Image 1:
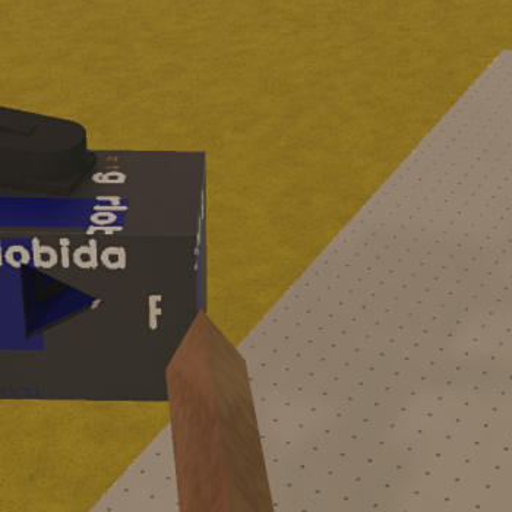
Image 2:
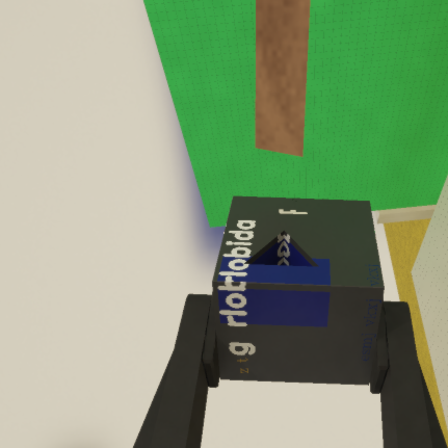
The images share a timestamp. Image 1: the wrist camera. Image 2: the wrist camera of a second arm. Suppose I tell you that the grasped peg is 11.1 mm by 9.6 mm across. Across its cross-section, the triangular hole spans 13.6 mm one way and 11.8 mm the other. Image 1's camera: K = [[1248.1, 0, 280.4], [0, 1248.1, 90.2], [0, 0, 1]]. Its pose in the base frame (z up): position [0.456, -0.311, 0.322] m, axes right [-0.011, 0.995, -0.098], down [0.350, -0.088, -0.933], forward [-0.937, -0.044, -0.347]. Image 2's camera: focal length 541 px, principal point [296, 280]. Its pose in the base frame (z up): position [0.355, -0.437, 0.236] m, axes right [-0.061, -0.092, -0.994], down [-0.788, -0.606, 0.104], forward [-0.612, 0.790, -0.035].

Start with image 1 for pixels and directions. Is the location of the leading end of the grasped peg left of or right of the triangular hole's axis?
right
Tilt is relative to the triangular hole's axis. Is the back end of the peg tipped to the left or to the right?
right
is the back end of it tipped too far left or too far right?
right
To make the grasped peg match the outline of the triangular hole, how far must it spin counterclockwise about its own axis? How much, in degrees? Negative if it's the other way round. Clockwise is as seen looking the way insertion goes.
27
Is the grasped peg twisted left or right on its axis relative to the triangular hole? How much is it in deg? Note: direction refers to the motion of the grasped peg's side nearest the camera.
right, 27°
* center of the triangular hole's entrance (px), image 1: [50, 301]
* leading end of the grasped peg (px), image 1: [204, 346]
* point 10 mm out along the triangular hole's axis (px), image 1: [37, 344]
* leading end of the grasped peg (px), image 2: [286, 148]
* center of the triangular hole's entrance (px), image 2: [282, 252]
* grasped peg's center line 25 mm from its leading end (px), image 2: [290, 14]
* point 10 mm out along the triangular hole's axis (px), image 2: [283, 205]
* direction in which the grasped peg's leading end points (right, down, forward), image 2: [-0.04, 0.87, 0.48]
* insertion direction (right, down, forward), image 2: [-0.03, 0.79, 0.61]
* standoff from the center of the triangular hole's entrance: 10.4 mm
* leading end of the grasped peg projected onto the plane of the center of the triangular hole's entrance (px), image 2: [285, 193]
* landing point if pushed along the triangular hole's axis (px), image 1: [208, 302]
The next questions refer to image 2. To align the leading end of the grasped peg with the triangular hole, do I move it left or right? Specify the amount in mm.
left, 0.4 mm
